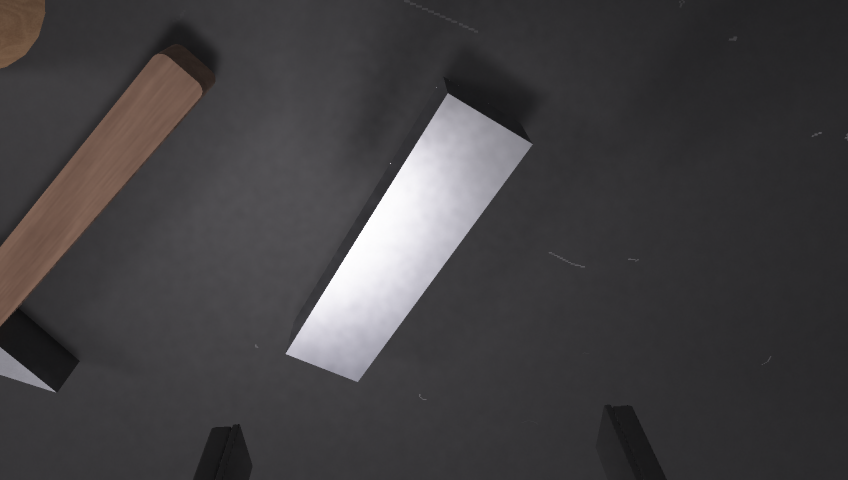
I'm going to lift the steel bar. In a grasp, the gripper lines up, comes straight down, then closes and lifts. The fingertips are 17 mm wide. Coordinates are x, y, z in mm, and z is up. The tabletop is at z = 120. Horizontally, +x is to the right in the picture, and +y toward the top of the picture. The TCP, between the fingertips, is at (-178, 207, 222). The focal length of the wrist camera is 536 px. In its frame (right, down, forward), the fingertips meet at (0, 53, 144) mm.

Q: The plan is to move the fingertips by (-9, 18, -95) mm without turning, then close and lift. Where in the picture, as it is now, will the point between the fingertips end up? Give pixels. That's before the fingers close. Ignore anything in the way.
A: (393, 211)

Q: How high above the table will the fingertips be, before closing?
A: 7 mm

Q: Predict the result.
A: It swings in the fingers, since they grip too far from its center of mass.

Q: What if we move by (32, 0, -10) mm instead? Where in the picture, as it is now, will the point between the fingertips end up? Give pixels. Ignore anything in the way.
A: (534, 403)

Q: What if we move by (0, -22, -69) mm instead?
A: (417, 330)

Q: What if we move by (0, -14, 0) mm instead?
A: (424, 469)
